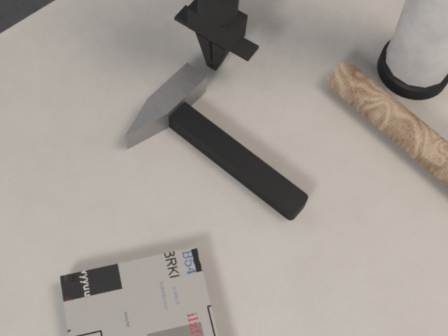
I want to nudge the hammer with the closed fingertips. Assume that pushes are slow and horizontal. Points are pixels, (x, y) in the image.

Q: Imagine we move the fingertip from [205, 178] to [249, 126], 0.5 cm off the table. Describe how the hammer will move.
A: It slides, and turns counterclockwise by about 40° (seen from above).
